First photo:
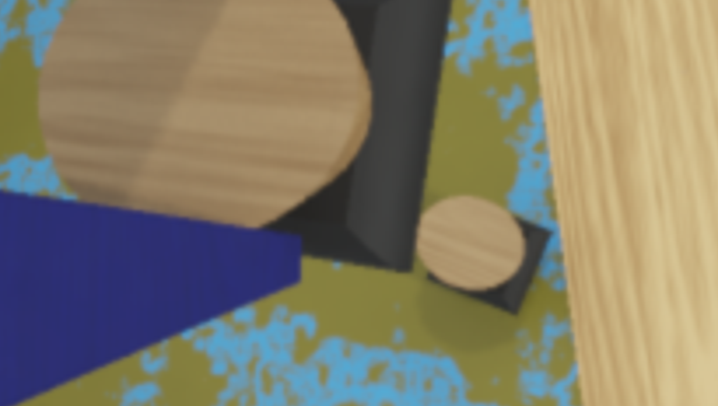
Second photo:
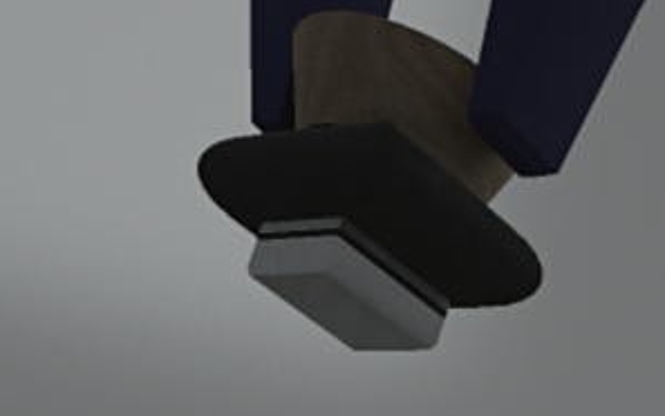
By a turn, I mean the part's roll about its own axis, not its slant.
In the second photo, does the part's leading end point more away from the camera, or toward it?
Toward

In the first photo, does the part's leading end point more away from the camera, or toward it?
Away

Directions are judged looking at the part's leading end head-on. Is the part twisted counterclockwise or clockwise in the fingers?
Counterclockwise
